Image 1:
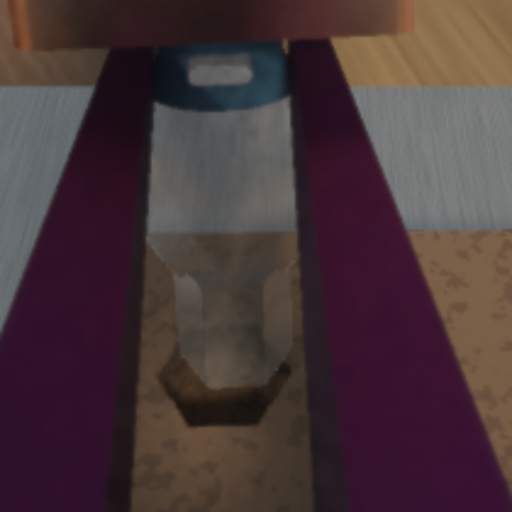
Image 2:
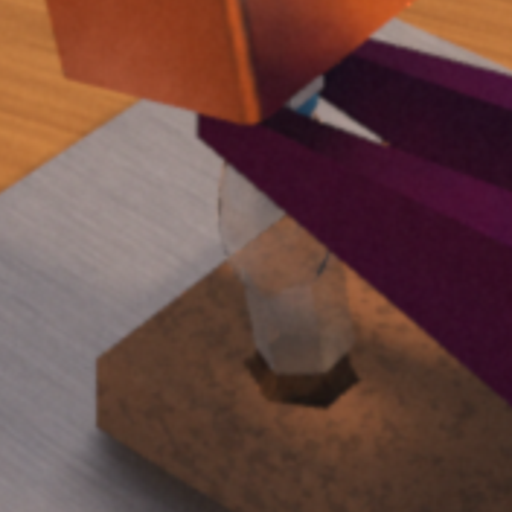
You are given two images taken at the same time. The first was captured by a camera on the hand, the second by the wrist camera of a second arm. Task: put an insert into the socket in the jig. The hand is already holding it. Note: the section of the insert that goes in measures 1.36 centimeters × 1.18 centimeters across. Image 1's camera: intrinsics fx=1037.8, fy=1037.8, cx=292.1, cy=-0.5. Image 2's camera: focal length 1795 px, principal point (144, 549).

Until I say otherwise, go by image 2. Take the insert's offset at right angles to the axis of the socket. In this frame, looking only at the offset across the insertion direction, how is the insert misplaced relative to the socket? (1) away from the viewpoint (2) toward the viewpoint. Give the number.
1
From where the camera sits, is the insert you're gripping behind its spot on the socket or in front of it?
Behind
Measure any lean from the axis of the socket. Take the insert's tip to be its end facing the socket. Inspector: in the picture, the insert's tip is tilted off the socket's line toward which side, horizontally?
Right
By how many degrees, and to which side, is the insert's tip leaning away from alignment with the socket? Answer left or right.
13 degrees, right
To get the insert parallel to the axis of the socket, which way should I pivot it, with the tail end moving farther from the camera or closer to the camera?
closer
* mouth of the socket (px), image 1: (223, 372)
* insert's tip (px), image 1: (236, 353)
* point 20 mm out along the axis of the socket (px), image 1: (225, 259)
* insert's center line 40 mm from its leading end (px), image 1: (220, 51)
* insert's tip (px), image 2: (305, 348)
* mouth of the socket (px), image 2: (302, 369)
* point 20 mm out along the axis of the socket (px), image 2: (314, 253)
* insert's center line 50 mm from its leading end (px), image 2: (248, 9)
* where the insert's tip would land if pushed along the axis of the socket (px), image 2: (304, 360)
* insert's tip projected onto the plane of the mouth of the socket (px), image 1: (236, 365)
